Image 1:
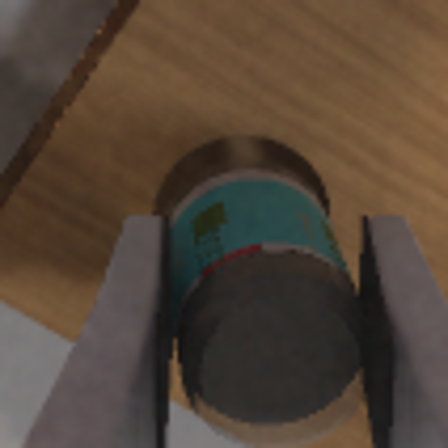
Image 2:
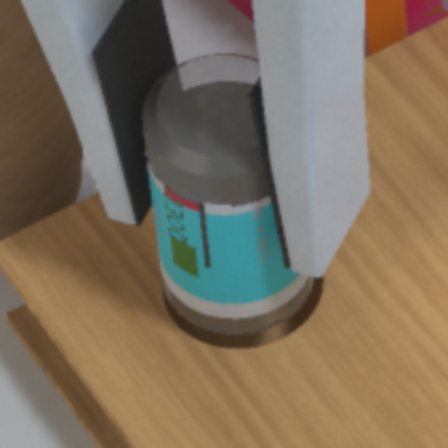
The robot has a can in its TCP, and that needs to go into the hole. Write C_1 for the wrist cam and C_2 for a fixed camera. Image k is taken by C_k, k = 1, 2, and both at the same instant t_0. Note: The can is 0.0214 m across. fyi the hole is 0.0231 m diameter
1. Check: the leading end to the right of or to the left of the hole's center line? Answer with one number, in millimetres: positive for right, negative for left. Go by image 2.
-0.5
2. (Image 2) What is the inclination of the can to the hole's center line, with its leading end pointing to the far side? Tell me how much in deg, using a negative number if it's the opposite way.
+2
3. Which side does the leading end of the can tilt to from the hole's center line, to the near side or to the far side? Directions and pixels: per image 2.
Far side
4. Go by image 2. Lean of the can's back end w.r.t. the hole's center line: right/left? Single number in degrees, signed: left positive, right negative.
-2
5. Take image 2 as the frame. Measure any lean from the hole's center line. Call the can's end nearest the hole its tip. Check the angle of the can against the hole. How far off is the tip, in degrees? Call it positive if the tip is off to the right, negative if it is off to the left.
-2°
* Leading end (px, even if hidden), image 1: (242, 232)
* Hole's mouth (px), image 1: (241, 220)
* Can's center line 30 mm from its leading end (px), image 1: (270, 333)
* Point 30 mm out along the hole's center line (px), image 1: (256, 318)
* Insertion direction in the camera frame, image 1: [-0.05, -0.39, 0.92]
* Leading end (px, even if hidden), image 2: (239, 282)
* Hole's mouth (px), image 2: (243, 284)
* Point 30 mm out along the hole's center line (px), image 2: (220, 149)
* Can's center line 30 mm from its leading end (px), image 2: (226, 149)
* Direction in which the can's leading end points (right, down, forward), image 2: [-0.04, 0.54, 0.84]
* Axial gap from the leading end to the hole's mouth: 1.8 mm
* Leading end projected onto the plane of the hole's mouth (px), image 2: (240, 289)
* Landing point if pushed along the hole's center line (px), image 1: (242, 227)
